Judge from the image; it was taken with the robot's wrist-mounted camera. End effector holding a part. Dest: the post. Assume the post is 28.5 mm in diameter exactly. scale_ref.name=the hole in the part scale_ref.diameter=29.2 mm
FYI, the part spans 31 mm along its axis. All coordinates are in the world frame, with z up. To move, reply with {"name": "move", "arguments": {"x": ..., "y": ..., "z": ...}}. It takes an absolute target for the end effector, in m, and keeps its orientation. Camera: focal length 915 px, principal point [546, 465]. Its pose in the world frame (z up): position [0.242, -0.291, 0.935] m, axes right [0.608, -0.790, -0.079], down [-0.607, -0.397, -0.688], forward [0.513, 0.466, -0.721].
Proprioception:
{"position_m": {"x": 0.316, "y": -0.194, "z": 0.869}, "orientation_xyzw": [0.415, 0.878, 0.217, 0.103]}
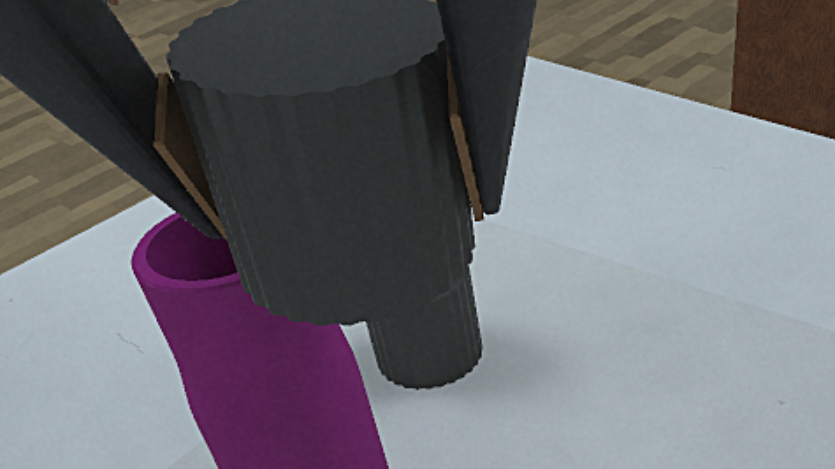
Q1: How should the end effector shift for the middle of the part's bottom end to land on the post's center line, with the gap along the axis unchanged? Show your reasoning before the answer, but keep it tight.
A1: Now at {"x": 0.316, "y": -0.194, "z": 0.869}
Move by {"x": -0.003, "y": 0.031, "z": 0.000}
x: 0.316 - 0.003 = 0.313
y: -0.194 + 0.031 = -0.163
z: 0.869 + 0.000 = 0.869
Final answer: {"name": "move", "arguments": {"x": 0.313, "y": -0.163, "z": 0.869}}
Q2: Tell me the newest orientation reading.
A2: [0.415, 0.878, 0.217, 0.103]
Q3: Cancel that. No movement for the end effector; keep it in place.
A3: {"name": "move", "arguments": {"x": 0.316, "y": -0.194, "z": 0.869}}
